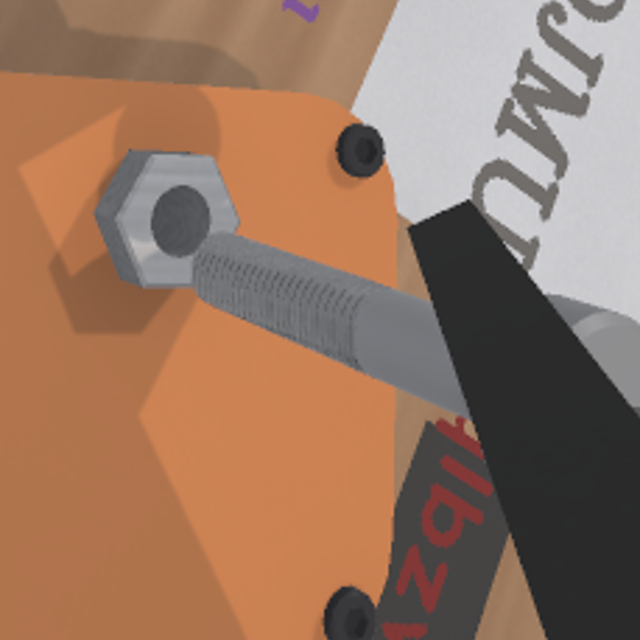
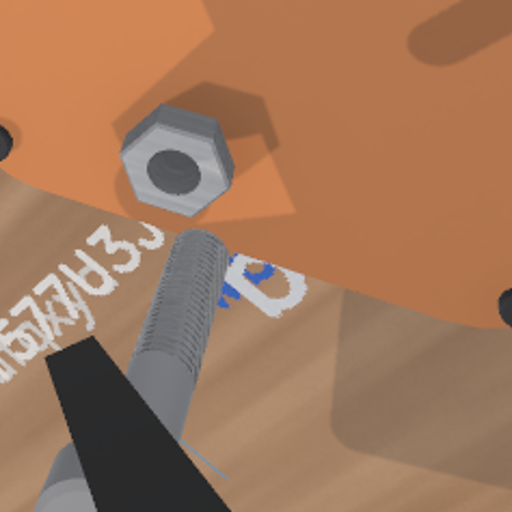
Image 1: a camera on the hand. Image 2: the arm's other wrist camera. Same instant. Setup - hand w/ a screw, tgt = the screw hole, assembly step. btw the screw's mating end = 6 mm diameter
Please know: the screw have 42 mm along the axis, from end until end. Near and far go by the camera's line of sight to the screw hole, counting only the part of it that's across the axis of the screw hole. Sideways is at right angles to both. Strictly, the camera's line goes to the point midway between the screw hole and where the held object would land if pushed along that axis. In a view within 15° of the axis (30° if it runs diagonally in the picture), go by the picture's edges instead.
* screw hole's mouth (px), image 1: [181, 221]
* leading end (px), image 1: [219, 267]
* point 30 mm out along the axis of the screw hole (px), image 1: [363, 269]
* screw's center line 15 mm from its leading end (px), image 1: [328, 310]
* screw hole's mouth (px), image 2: [173, 172]
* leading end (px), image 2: [201, 251]
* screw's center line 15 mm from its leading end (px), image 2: [174, 334]
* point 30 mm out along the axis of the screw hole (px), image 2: [131, 333]
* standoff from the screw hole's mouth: 16.2 mm
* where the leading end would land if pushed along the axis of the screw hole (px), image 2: [216, 172]
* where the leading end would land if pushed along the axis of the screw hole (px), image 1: [134, 241]
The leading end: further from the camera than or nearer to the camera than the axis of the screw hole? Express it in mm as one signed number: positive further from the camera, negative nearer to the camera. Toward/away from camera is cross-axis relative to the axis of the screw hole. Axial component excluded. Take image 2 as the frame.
-1.7
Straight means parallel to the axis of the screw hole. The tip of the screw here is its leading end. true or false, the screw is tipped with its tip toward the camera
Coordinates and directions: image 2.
false
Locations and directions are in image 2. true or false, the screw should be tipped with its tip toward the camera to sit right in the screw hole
true
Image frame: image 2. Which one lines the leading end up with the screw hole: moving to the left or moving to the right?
left
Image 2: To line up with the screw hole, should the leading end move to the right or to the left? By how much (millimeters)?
4.8 mm left
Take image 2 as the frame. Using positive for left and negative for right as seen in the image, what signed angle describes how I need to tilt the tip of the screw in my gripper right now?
3°
